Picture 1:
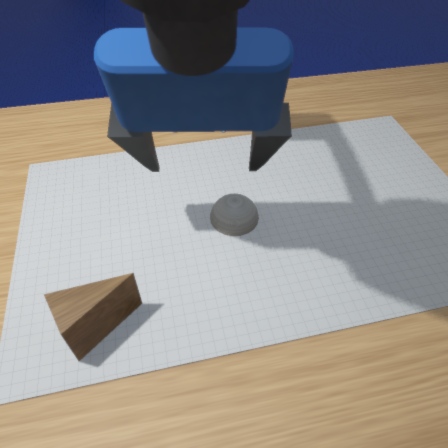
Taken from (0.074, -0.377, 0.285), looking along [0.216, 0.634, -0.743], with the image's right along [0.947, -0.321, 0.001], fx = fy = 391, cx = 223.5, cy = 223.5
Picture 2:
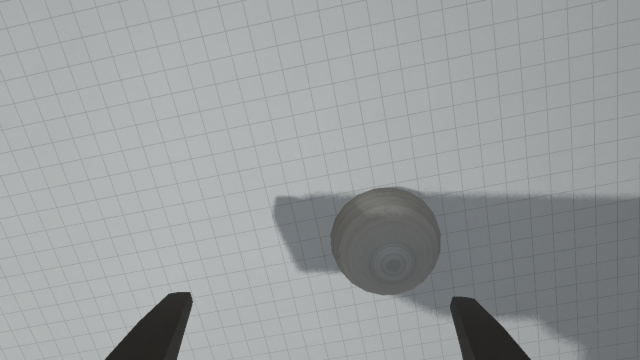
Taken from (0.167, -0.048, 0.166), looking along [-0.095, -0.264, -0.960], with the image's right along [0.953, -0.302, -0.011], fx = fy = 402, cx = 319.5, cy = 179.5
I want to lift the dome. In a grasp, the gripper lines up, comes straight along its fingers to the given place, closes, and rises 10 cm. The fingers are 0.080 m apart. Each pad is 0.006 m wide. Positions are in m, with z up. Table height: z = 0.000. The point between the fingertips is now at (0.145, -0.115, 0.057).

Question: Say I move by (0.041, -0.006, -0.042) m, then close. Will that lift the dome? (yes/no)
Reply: no

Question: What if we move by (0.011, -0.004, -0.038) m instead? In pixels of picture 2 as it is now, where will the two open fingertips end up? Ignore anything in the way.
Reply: (250, 244) and (451, 247)
